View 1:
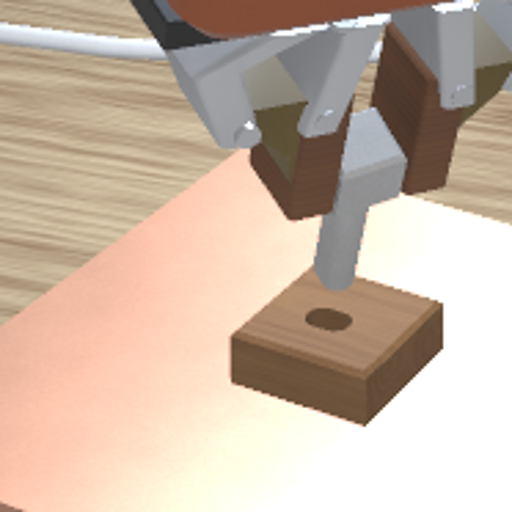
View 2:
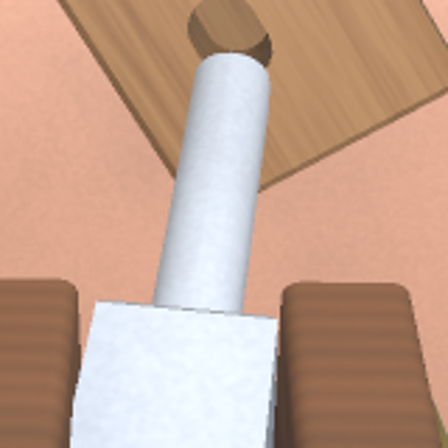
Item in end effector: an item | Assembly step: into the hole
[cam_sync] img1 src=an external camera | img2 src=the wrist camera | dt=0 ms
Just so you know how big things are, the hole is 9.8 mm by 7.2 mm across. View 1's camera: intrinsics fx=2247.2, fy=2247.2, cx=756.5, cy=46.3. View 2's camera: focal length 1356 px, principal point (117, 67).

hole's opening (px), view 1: (328, 319)
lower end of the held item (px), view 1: (333, 271)
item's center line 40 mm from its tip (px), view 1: (357, 151)
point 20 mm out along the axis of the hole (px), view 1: (329, 234)
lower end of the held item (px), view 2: (232, 90)
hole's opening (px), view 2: (230, 39)
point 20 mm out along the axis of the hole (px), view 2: (227, 106)
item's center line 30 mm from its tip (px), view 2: (189, 357)
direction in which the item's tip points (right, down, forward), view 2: [0.17, -0.67, 0.72]
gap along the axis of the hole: 12.1 mm
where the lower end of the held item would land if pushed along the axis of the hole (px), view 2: (233, 51)
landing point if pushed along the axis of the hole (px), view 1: (333, 322)
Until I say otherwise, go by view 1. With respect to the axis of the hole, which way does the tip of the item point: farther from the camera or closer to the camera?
farther
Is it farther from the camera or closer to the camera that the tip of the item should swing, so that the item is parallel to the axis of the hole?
closer
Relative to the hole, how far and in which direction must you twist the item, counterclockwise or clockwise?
Twist it 32° counterclockwise.
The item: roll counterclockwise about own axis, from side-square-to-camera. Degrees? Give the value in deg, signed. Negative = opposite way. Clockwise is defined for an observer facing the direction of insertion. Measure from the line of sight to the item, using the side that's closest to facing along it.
35
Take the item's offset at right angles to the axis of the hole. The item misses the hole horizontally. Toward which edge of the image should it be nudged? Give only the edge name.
left
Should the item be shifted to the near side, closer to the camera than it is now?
No
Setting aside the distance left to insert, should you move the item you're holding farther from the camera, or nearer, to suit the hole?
Farther
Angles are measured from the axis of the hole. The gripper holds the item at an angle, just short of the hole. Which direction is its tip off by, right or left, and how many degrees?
Left, 6 degrees
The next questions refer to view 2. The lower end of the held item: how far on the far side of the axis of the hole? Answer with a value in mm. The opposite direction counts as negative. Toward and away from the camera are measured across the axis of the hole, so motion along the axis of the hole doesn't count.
1.3
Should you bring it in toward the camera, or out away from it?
In toward the camera
